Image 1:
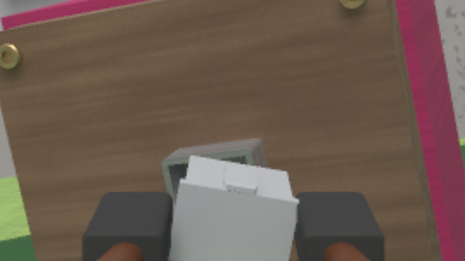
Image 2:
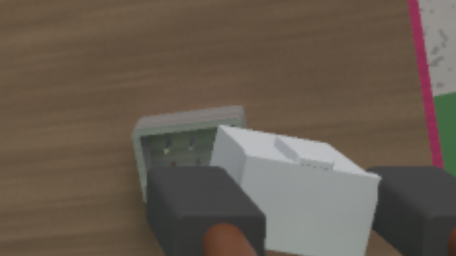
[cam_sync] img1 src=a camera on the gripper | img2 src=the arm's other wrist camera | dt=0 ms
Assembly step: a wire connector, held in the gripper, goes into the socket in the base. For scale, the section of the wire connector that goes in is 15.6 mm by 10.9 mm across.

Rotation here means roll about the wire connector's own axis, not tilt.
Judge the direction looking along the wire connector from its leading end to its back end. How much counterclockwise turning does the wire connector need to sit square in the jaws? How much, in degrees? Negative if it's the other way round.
-10
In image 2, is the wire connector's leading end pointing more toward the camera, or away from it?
away
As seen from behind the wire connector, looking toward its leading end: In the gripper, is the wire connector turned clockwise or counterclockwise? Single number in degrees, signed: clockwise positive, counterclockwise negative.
+10
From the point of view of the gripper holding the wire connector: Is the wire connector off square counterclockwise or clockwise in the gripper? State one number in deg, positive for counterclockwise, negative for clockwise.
-10
